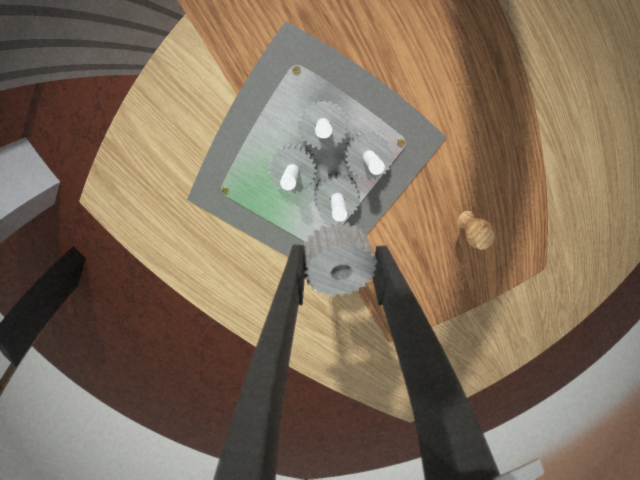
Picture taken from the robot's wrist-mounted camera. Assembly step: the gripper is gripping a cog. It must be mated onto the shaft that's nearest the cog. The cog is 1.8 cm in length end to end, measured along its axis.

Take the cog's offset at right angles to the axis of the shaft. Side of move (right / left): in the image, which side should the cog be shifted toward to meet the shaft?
Right
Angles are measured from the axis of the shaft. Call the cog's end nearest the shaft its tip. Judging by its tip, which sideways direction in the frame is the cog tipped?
Left
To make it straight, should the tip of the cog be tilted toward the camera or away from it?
The tip should be tilted 8.5° away from the camera.
